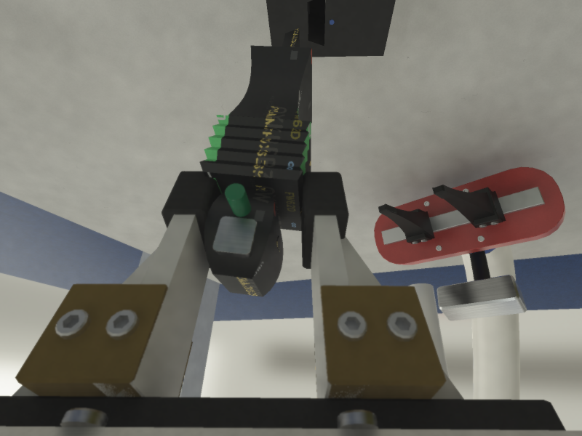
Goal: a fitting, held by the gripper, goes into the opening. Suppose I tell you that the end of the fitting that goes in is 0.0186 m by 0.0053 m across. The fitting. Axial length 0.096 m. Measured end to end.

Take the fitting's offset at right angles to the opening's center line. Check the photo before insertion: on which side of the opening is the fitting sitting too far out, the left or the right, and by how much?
The left, 8.6 mm
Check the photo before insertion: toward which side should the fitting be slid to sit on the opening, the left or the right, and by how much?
The right, 8.6 mm
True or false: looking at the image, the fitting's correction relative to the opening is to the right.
True
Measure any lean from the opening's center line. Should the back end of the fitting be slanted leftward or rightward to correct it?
It should be slanted rightward.
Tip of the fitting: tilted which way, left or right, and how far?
5° to the right
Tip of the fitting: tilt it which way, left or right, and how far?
5° to the left
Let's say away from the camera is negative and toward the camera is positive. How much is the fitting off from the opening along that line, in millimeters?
-1.7 mm
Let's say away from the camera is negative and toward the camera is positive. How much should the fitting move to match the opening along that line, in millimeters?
+1.7 mm
